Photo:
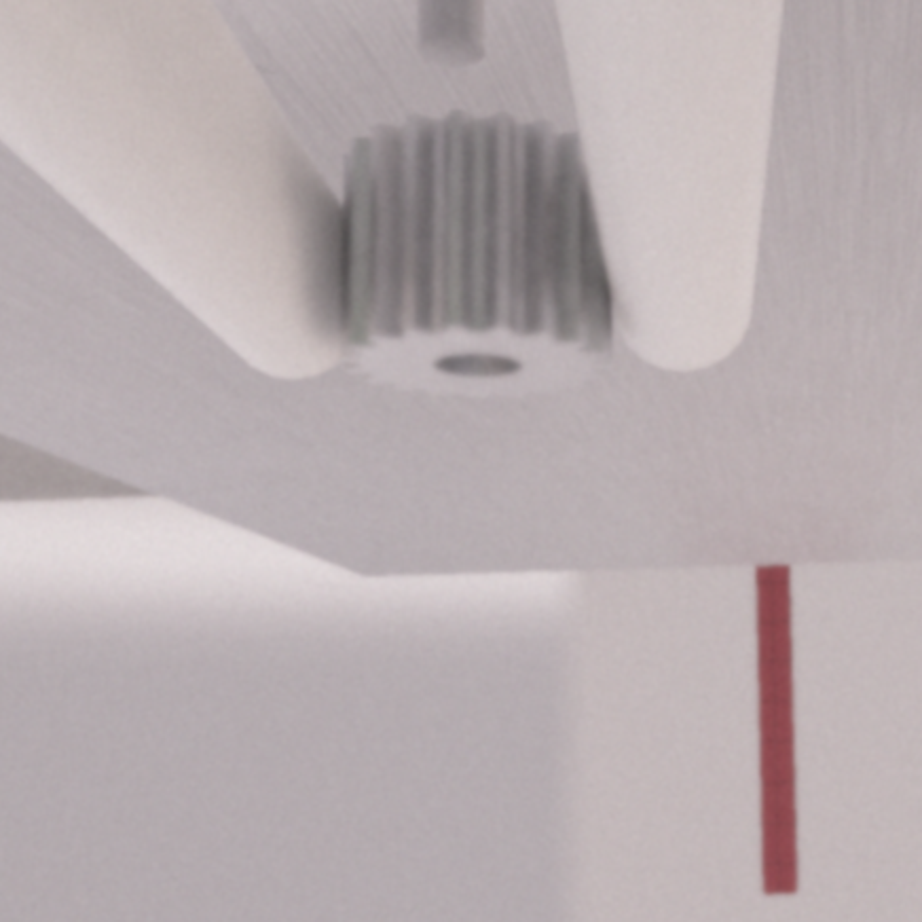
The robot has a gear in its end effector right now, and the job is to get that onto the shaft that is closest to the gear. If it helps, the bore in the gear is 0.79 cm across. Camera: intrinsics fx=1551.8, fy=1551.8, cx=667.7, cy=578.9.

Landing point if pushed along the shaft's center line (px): [479, 69]

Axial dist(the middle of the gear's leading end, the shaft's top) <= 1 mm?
No
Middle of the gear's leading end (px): [479, 166]
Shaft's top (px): [451, 52]
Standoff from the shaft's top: 9.1 mm

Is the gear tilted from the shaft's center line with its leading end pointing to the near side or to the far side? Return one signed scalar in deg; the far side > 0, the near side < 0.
0
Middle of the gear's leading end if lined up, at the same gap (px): [450, 151]

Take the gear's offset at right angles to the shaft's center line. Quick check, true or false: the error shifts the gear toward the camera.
False

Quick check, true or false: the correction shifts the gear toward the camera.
True
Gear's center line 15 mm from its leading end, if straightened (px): [479, 328]
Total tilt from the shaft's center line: 0°
